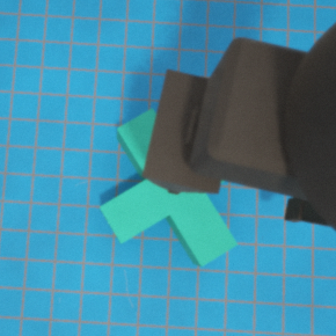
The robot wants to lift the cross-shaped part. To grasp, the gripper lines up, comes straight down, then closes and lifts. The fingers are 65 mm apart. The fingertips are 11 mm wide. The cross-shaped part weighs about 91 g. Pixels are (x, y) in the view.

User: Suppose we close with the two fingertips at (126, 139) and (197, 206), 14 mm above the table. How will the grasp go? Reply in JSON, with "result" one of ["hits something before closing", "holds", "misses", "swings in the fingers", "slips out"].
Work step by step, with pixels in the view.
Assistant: Way in: a finger hits the cross-shaped part at (118, 131).
Answer: {"result": "hits something before closing"}
